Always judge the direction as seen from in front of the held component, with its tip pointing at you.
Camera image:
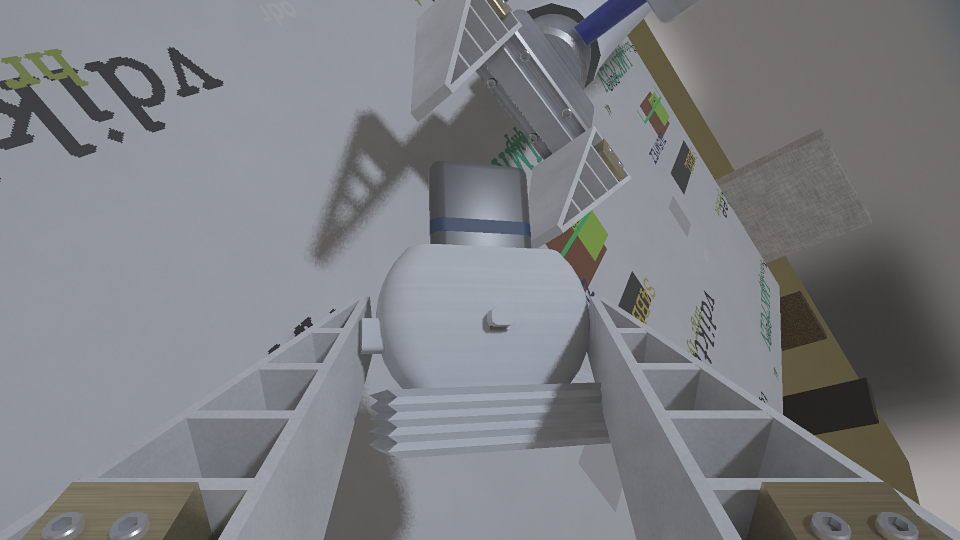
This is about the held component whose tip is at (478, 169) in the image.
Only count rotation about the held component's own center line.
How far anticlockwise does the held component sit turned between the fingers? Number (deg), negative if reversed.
18
